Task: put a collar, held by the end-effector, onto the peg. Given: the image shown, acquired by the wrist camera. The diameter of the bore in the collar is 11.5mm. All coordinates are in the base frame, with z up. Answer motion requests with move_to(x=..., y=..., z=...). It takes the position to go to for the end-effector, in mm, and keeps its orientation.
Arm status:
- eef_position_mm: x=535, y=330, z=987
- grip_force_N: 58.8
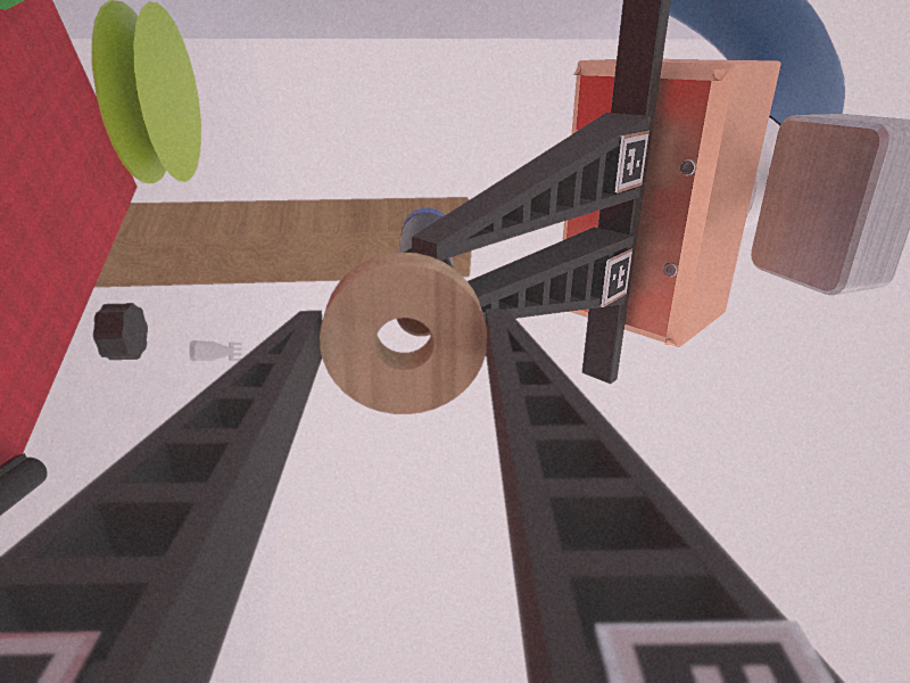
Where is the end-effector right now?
x=535, y=330, z=987
